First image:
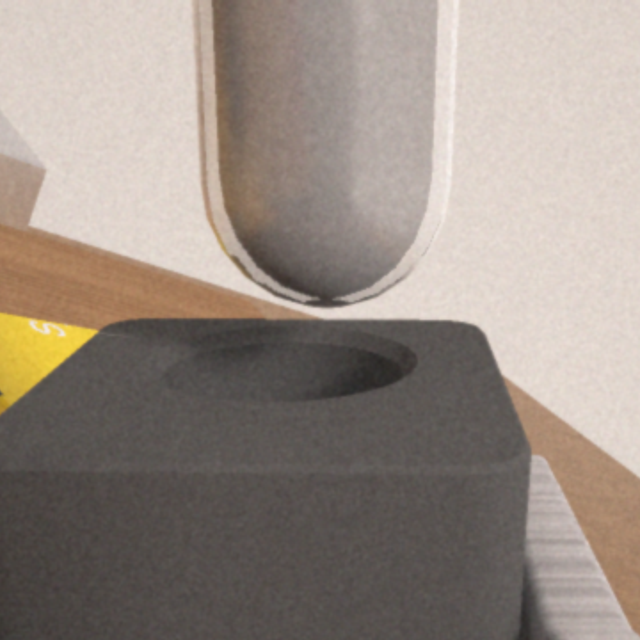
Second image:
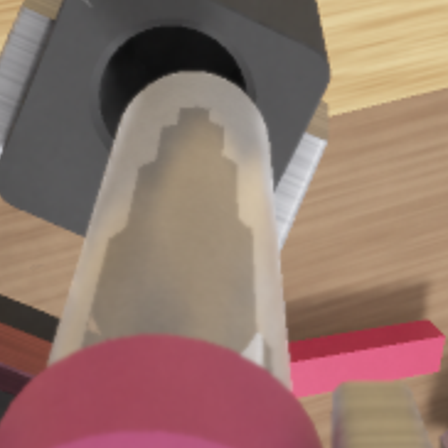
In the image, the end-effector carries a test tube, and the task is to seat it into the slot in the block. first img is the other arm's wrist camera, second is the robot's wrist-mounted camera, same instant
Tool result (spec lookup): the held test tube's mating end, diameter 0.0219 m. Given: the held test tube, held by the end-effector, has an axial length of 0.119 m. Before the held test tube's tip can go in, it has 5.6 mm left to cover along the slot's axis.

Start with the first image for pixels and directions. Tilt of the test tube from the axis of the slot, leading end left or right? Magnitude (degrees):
Left, 1°

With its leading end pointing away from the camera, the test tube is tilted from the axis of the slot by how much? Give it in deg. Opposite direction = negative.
-1

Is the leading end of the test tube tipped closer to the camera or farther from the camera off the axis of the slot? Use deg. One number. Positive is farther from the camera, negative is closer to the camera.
-1

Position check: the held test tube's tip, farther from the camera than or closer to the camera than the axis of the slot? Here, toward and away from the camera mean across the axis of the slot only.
Closer

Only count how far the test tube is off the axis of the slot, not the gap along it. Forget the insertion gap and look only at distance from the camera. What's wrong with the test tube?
Too close to the camera.

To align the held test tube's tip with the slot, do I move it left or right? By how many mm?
Left, 4.3 mm

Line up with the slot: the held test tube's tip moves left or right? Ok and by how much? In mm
Left, 4.3 mm
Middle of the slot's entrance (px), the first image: [282, 359]
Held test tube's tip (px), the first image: [326, 303]
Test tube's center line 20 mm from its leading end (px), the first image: [325, 69]
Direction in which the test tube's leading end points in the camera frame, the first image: [-0.01, 0.94, 0.34]
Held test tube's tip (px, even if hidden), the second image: [194, 129]
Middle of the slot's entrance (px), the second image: [172, 102]
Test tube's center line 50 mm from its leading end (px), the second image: [183, 245]
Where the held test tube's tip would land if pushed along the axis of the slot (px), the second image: [196, 119]
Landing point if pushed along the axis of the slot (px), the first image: [327, 361]
